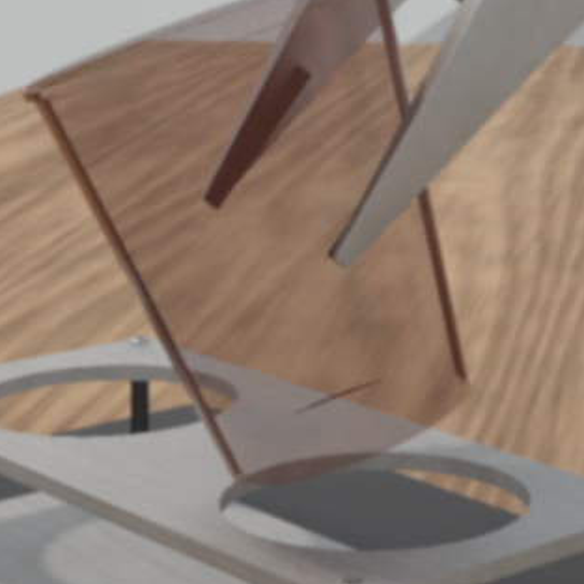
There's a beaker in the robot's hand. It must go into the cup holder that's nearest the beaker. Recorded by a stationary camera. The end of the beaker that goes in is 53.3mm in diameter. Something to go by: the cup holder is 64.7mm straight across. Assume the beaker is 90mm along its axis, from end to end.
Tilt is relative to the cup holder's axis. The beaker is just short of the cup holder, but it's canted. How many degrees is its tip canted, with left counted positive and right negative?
-19°
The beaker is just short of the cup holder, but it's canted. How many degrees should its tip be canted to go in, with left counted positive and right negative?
+19°
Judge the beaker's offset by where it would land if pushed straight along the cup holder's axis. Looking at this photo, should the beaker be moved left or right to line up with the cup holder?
It should be moved right.
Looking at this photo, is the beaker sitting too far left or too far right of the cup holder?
It's sitting too far left.
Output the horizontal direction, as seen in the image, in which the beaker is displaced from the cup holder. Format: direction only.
left
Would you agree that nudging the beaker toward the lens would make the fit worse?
No
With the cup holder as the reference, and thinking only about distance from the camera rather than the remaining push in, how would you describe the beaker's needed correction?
Closer to the camera
